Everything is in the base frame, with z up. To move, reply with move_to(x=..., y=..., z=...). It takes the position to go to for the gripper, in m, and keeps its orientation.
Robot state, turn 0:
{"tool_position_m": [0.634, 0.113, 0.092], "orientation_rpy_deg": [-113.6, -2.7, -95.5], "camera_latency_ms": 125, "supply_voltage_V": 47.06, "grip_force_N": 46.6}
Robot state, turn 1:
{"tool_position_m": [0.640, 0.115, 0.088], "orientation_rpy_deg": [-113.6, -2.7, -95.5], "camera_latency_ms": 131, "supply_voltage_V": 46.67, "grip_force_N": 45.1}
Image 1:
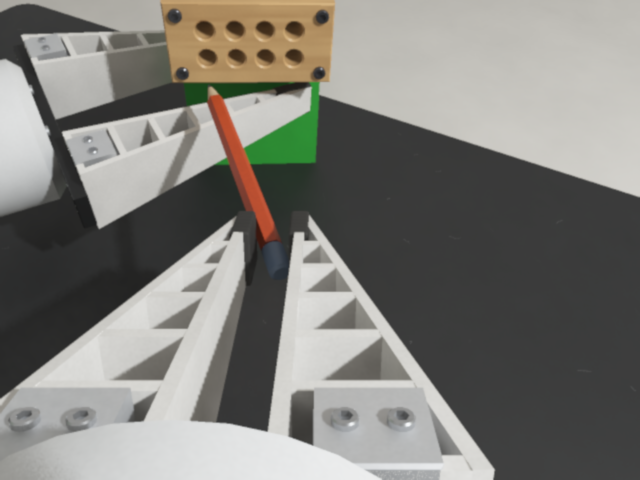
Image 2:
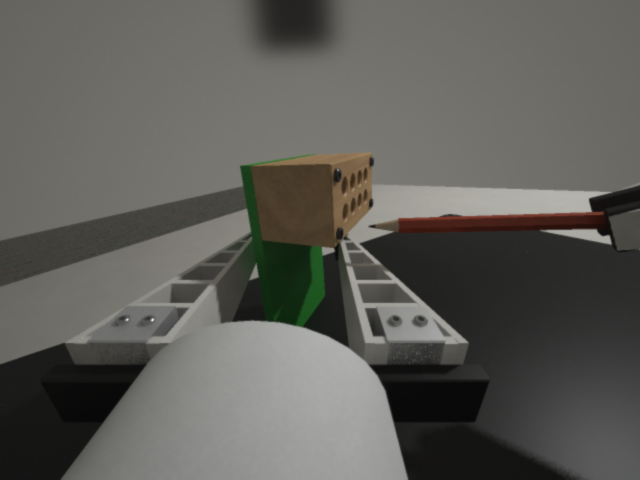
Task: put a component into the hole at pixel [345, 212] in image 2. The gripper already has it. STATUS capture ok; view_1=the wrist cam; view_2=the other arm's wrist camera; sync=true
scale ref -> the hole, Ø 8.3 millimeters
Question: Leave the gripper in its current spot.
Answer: move_to(x=0.640, y=0.115, z=0.088)

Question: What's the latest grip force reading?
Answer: 45.1 N

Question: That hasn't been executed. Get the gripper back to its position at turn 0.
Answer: move_to(x=0.634, y=0.113, z=0.092)
